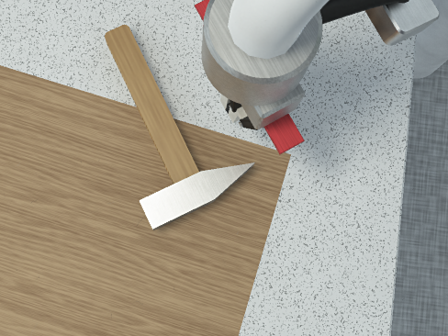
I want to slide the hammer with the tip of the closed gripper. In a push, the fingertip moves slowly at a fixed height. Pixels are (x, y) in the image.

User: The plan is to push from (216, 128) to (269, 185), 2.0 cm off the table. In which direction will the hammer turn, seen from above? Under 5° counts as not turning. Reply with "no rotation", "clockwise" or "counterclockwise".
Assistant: clockwise
